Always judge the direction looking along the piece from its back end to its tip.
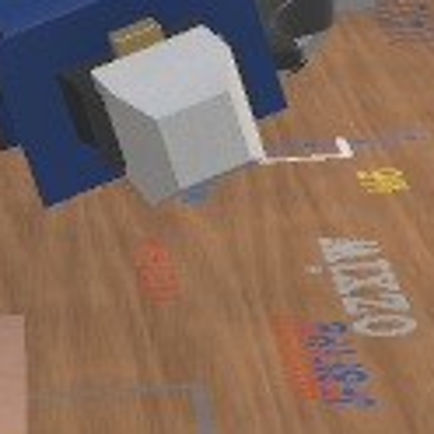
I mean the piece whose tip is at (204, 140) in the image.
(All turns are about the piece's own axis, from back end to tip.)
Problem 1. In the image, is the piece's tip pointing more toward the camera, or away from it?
toward

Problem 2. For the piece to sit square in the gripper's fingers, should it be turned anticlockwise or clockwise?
anticlockwise

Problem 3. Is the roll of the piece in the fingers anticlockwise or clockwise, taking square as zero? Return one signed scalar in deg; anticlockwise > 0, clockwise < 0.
-17
